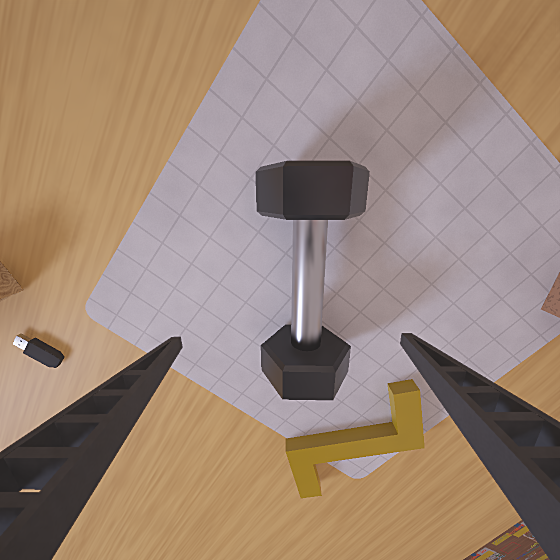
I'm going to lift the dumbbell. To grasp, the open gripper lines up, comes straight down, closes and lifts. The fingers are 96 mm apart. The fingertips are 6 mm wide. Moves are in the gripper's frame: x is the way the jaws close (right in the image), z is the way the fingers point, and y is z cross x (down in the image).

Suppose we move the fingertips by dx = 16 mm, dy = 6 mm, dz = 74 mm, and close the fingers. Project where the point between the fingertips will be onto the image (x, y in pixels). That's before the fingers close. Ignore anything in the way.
(310, 291)

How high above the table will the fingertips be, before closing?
38 mm

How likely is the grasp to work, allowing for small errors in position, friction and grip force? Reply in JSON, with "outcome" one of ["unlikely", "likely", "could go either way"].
{"outcome": "unlikely"}
